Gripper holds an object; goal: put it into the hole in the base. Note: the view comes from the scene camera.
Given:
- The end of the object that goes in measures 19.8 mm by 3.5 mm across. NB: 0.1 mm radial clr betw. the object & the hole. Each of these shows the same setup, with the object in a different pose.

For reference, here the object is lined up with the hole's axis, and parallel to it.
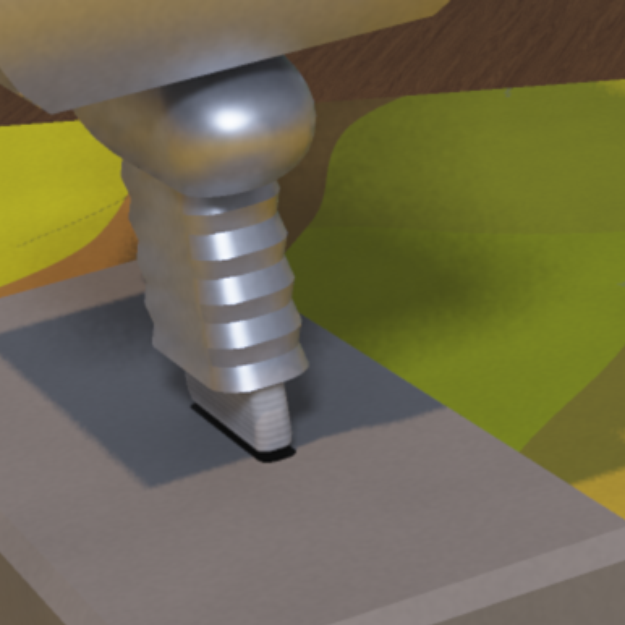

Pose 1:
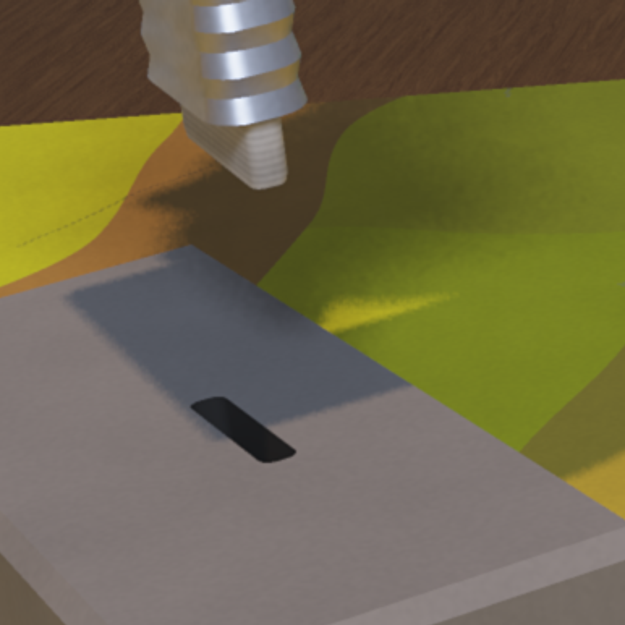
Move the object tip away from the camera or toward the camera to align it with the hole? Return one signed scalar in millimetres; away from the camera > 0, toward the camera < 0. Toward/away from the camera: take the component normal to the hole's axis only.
-2

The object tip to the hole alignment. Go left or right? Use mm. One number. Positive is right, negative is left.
-4

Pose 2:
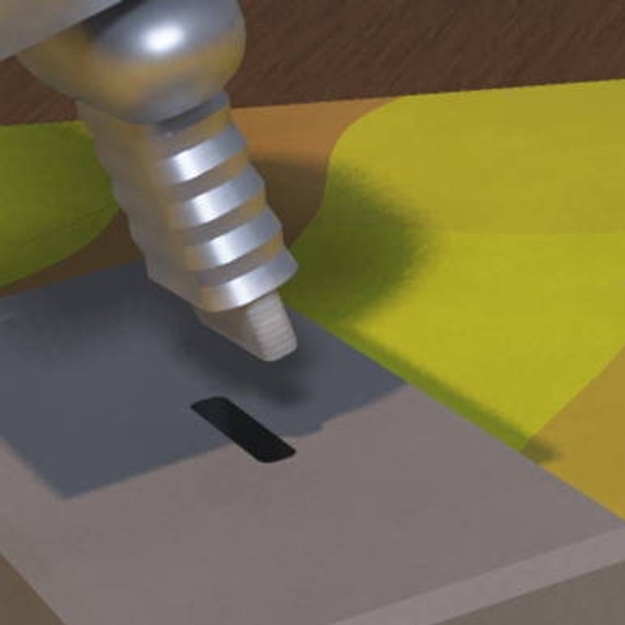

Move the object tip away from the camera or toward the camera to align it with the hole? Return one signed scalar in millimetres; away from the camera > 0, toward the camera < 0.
-1

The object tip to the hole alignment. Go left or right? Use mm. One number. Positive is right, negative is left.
-2

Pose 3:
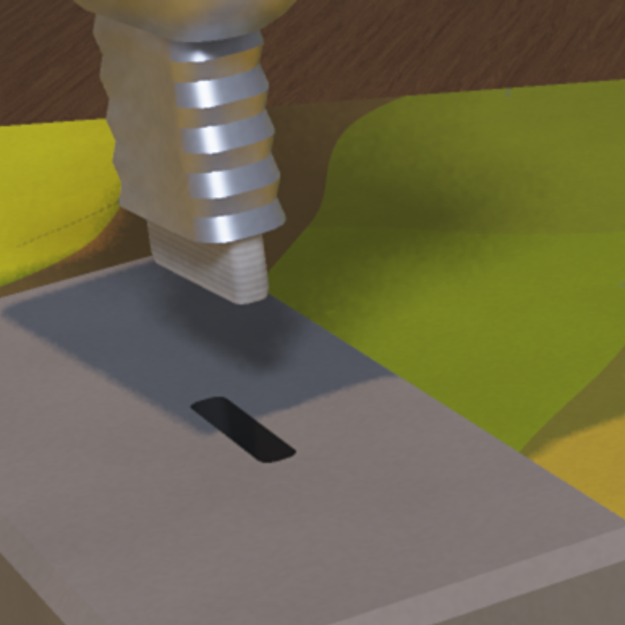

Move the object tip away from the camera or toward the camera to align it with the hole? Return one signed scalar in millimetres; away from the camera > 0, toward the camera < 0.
-7

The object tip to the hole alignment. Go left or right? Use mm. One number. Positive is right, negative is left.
0

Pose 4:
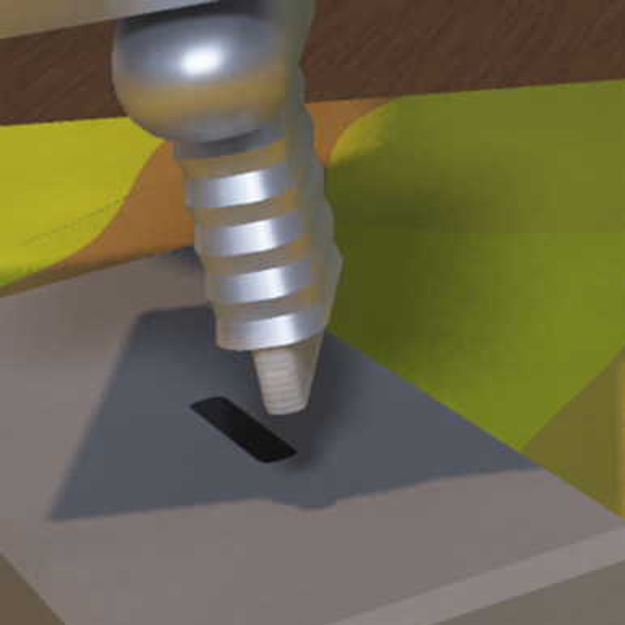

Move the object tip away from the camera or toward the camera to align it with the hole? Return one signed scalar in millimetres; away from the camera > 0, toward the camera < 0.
17

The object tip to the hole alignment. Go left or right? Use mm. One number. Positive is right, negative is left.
-6

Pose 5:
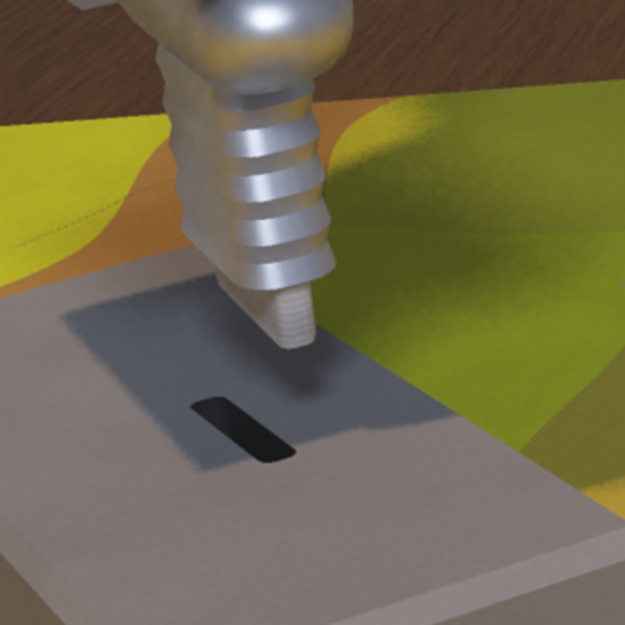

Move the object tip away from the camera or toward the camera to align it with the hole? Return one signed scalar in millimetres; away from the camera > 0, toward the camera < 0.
-1

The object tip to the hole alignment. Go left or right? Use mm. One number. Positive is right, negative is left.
-4

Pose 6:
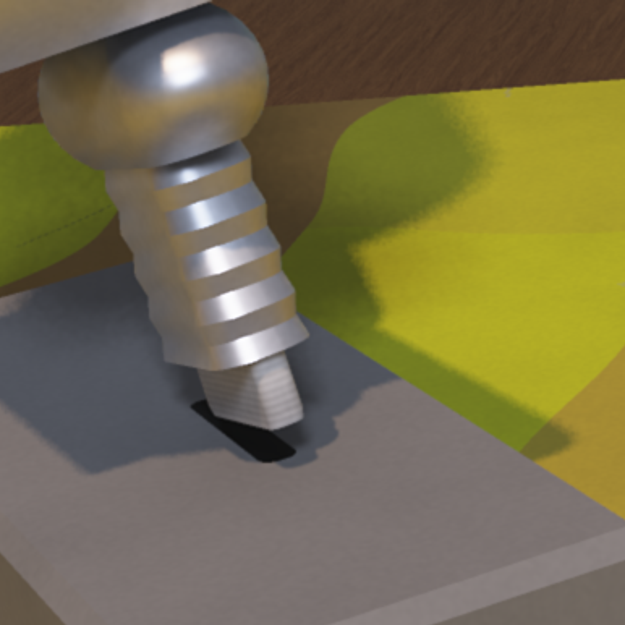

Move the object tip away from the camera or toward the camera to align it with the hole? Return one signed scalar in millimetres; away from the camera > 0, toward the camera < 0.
5

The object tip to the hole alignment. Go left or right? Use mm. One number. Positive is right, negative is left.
-2

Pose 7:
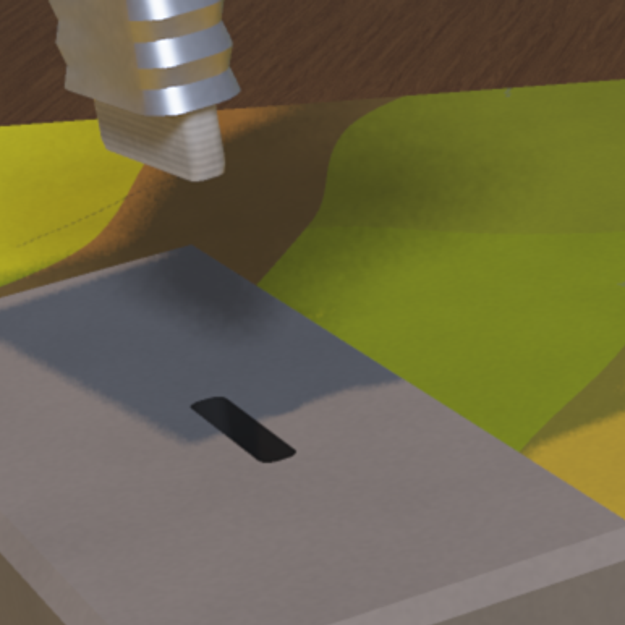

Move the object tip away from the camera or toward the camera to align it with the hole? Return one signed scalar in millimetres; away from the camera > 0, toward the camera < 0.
1

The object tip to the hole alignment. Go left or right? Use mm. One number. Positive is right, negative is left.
3
